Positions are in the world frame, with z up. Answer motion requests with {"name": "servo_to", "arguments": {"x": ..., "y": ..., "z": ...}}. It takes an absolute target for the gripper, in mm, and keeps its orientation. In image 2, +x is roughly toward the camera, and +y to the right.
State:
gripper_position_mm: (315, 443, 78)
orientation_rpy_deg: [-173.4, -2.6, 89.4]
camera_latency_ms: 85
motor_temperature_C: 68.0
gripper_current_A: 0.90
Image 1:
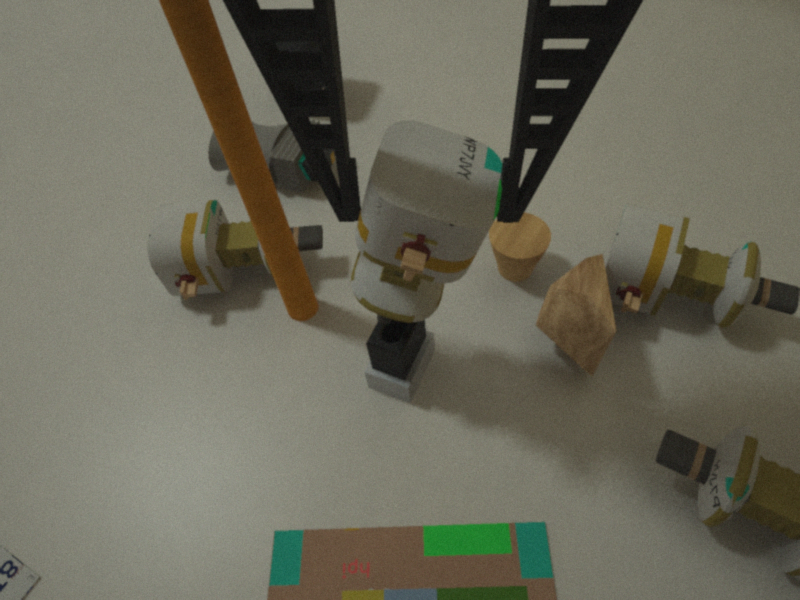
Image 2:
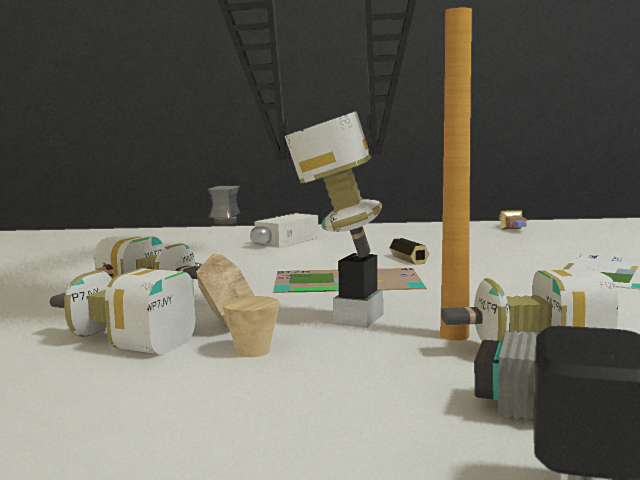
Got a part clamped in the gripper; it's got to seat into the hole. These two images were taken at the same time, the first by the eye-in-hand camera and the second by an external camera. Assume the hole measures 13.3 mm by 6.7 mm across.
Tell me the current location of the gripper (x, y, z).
(315, 443, 78)
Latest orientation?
[-173.4, -2.6, 89.4]
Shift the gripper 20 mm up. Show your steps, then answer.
Now at (315, 443, 78)
Move by (0, 0, 20)
x: 315 + 0 = 315
y: 443 + 0 = 443
z: 78 + 20 = 98
Final answer: {"name": "servo_to", "arguments": {"x": 315, "y": 443, "z": 98}}
